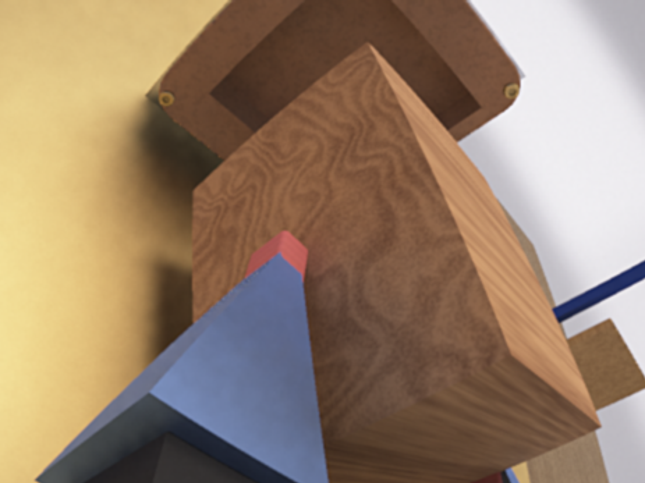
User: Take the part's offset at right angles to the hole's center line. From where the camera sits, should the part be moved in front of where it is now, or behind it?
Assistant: in front

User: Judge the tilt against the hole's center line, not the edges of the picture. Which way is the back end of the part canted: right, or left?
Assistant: It's canted right.

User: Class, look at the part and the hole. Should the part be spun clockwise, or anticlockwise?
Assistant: anticlockwise

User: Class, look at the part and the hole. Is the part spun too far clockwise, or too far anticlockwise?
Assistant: clockwise

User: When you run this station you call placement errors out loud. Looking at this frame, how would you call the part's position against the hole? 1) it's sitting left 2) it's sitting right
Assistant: 2

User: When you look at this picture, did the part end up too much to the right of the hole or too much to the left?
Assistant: right

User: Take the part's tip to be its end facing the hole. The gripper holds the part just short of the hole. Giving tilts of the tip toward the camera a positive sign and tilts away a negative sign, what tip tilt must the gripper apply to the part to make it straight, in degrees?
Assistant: -9°
